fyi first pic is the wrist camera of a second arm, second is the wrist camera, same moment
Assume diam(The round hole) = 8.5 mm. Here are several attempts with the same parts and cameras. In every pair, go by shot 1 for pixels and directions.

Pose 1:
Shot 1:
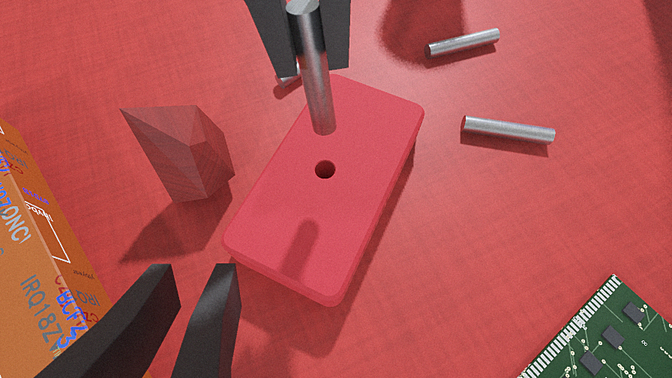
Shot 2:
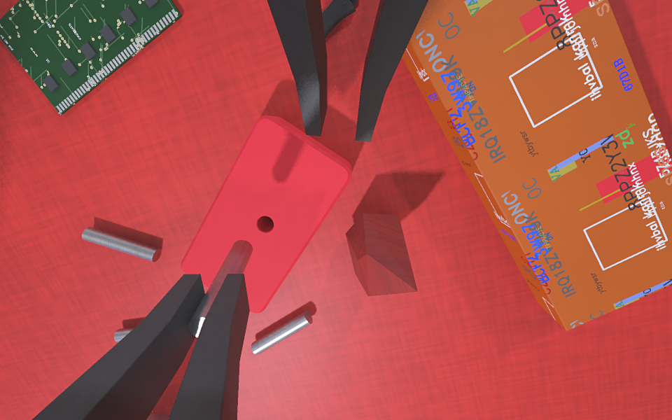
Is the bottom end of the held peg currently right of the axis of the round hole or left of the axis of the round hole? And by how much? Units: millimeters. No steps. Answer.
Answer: Right, 1.0 mm
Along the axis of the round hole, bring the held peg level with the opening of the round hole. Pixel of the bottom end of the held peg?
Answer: (327, 166)
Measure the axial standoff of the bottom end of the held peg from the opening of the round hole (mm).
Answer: 28.1 mm

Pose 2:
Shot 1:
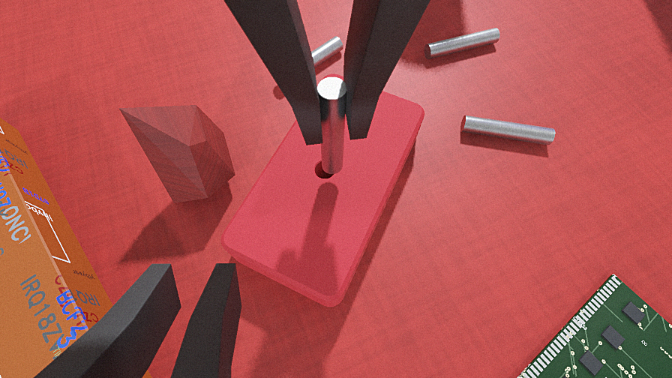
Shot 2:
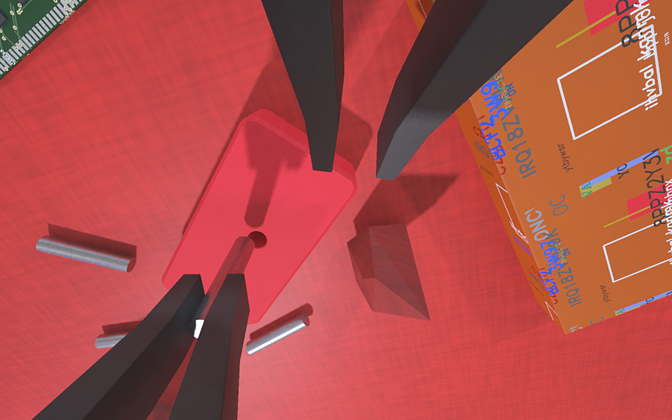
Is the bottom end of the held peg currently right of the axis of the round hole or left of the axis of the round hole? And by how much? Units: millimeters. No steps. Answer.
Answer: Right, 3.1 mm
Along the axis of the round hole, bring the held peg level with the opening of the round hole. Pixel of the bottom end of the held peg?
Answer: (332, 174)
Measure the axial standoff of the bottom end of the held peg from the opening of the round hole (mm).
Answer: 8.0 mm

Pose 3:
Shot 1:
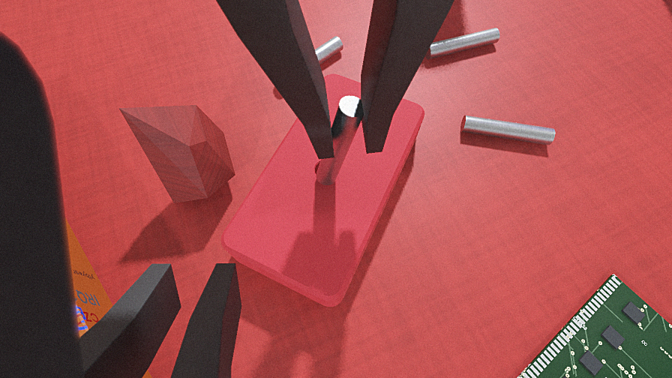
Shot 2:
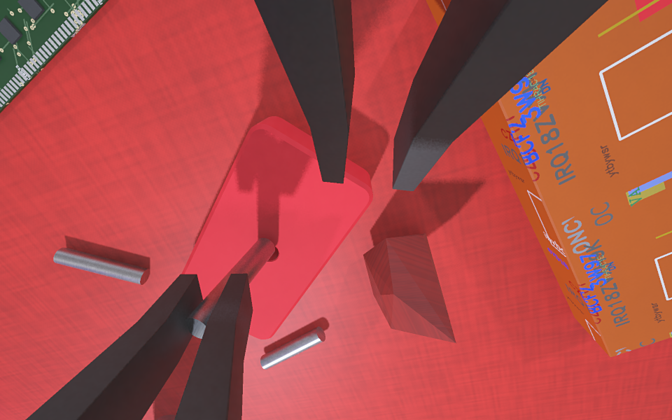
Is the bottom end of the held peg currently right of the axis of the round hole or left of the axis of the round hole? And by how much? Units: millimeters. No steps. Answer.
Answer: Right, 0.3 mm
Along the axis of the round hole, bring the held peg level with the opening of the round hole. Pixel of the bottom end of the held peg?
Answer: (326, 178)
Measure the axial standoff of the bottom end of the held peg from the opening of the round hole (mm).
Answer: 1.8 mm

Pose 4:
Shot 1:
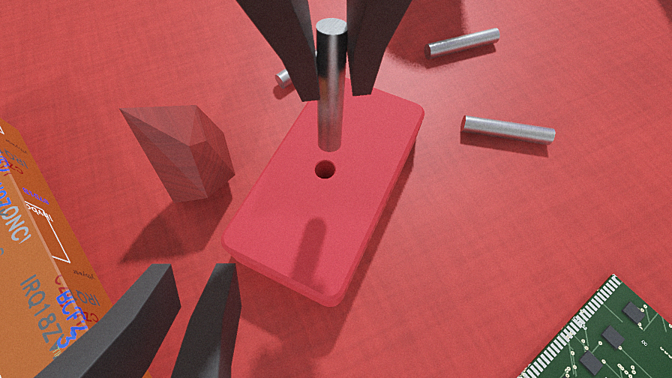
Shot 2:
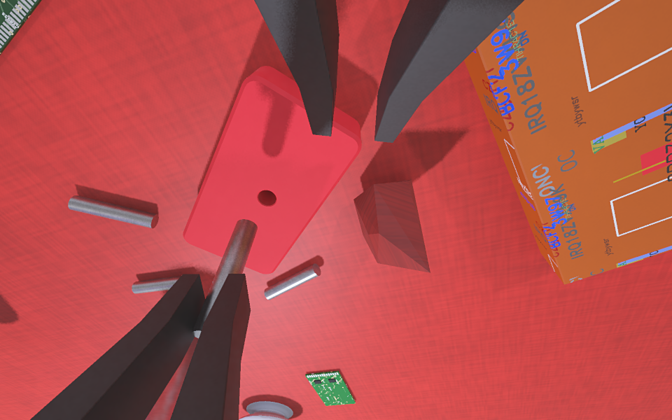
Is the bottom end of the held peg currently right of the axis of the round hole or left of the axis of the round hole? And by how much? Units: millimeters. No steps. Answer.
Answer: Right, 2.2 mm
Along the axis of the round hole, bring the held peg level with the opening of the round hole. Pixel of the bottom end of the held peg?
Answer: (330, 174)
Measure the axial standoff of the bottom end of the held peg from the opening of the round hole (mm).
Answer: 23.6 mm

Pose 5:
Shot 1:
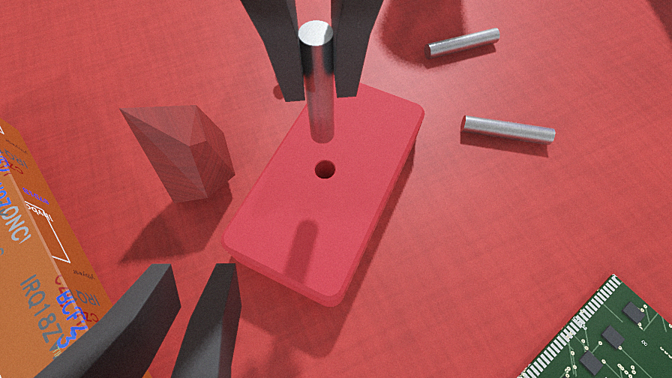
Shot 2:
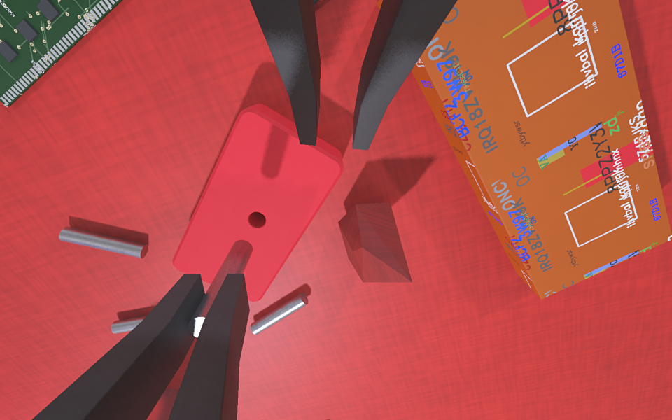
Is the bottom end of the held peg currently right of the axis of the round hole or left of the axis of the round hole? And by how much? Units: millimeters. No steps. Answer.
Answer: 0.0 mm
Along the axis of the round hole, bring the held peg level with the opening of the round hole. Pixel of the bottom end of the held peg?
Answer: (324, 169)
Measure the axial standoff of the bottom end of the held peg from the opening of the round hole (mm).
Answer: 26.1 mm
